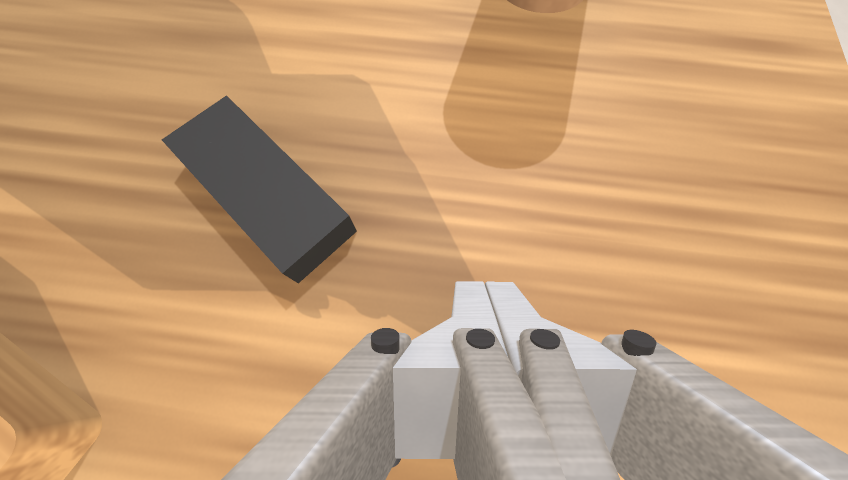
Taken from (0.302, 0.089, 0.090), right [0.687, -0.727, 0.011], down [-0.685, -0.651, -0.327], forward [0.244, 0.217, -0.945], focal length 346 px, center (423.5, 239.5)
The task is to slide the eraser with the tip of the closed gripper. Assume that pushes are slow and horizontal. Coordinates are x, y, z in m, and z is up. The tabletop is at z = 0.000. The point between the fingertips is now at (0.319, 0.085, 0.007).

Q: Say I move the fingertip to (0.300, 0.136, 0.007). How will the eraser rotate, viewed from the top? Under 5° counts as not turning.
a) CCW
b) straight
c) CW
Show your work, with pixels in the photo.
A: The push goes from (481, 318) to (283, 233).
In the photo, it goes mostly left.
The center of mass is at (261, 186).
The push's line passes below the center of mass.
Pushing left, below the center of mass, turns it clockwise.
Answer: c

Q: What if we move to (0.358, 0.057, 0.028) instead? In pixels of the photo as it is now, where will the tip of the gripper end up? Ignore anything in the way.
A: (745, 254)
